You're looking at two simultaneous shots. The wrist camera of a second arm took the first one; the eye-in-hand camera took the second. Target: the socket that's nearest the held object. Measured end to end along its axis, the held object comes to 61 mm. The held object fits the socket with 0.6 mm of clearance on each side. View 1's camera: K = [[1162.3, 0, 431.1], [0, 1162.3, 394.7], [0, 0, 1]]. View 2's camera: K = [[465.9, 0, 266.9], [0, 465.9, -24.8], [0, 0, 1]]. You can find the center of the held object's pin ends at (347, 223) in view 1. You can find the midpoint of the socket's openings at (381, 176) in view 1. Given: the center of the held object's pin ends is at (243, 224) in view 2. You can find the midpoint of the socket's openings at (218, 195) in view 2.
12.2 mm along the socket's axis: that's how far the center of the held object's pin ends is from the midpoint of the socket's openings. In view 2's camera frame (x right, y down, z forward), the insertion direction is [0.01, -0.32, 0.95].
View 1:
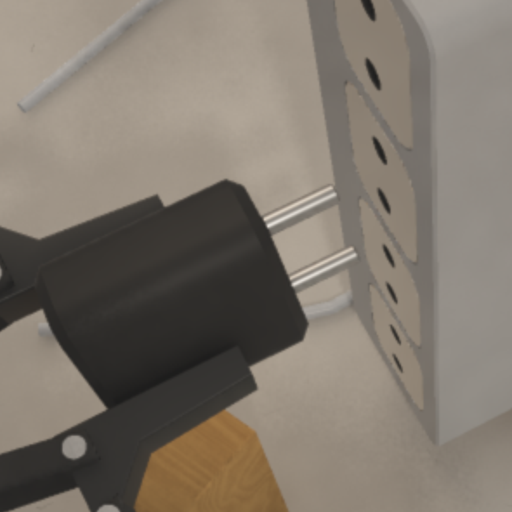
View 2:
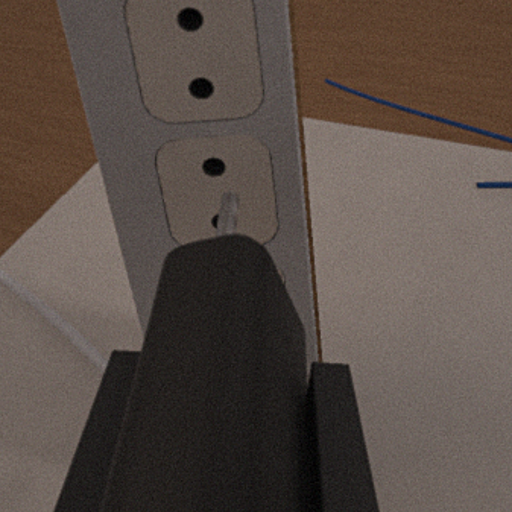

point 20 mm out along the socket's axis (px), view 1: (297, 215)
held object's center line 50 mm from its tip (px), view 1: (125, 329)
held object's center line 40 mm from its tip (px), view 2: (224, 432)
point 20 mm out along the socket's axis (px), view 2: (208, 261)
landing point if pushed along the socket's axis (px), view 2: (246, 187)
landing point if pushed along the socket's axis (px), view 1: (399, 199)

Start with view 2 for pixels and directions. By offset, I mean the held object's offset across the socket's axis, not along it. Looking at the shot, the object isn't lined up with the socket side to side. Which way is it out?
Right

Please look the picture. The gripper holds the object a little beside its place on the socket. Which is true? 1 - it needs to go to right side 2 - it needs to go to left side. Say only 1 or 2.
2

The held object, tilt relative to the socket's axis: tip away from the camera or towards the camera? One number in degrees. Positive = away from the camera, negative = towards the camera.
-4

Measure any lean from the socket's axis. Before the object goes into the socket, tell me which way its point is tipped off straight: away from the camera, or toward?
Toward

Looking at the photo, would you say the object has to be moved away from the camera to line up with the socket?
Yes

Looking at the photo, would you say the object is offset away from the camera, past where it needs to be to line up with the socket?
No

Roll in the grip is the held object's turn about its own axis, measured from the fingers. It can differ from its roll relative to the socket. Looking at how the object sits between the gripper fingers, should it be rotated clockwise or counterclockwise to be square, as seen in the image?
Clockwise

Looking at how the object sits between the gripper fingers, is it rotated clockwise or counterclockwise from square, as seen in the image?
Counterclockwise

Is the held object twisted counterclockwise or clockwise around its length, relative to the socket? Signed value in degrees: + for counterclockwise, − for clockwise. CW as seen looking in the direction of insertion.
+13

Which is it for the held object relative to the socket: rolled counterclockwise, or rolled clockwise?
counterclockwise

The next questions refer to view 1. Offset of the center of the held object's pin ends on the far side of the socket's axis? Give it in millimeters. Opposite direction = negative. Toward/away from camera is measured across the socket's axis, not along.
-6
